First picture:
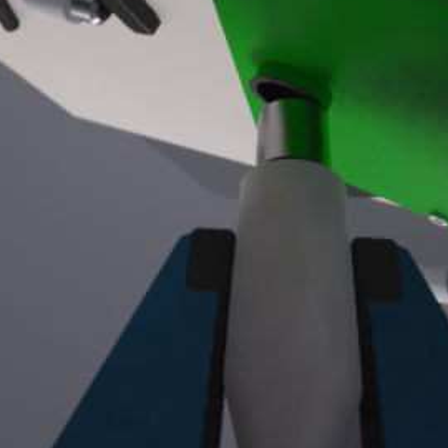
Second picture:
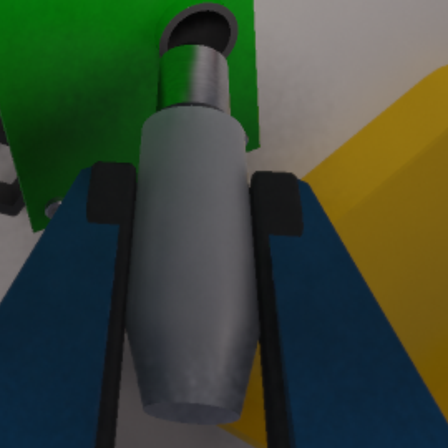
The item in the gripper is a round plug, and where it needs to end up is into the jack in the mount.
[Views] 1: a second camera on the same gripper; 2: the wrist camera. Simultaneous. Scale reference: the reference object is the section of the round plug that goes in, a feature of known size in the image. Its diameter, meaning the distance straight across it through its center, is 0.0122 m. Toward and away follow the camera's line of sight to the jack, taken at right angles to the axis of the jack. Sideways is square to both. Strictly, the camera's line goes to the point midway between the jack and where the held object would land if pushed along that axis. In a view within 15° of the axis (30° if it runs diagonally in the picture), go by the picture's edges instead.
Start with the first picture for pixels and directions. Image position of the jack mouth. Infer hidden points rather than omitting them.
(287, 101)
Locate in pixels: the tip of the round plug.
(293, 111)
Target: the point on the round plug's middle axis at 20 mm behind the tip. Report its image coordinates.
(292, 229)
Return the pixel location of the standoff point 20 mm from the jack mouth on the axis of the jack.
(239, 212)
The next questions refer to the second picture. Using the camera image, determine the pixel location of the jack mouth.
(199, 39)
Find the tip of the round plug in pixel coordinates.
(193, 57)
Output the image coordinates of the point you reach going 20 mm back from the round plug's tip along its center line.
(192, 174)
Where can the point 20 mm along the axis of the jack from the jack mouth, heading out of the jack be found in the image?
(250, 122)
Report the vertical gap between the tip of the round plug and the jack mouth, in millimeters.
2.0 mm
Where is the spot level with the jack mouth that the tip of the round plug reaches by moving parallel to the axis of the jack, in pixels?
(189, 50)
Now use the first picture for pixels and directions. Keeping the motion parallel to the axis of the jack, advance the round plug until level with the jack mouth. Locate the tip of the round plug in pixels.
(297, 101)
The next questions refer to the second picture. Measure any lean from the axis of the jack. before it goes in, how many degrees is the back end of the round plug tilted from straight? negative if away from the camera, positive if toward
-6°
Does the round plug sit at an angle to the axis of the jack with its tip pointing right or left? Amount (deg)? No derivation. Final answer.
Right, 26 deg
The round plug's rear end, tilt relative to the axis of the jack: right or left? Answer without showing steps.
Left
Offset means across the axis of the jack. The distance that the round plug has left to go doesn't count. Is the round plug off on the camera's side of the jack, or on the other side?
the other side
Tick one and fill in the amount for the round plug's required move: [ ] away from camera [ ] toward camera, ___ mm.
Toward camera, 0.7 mm
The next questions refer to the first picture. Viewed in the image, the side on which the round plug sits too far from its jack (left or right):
Right
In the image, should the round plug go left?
Yes
